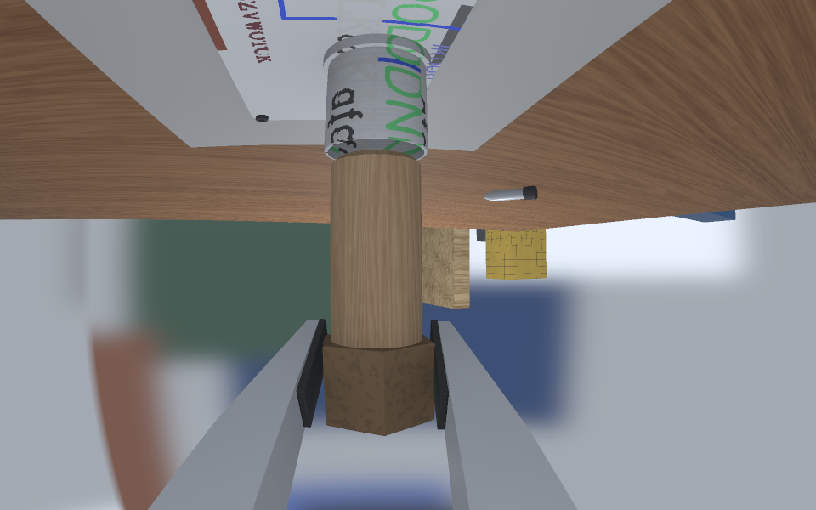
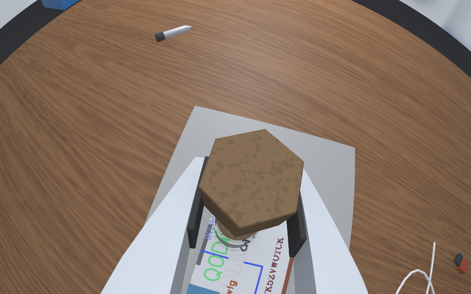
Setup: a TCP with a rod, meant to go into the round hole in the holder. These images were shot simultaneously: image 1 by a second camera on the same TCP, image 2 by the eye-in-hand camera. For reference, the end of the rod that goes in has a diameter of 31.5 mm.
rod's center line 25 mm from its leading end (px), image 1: (375, 231)
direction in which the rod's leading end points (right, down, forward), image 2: [-0.04, 0.49, 0.87]

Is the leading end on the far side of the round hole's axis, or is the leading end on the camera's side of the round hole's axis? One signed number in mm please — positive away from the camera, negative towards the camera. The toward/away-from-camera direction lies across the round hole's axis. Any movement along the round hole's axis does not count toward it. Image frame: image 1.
+0.5
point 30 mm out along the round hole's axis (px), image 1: (375, 238)
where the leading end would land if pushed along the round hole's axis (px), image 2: (237, 220)
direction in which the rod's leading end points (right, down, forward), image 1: [0.00, -1.00, 0.02]
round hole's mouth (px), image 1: (375, 153)
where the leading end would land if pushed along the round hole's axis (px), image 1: (376, 153)
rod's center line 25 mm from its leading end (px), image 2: (240, 212)
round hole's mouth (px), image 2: (237, 221)
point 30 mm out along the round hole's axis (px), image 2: (241, 212)
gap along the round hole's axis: 2.6 mm
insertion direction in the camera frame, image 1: [0.00, -1.00, 0.02]

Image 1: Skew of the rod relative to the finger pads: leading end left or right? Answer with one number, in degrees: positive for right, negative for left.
0
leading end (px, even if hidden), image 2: (238, 219)
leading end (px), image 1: (376, 160)
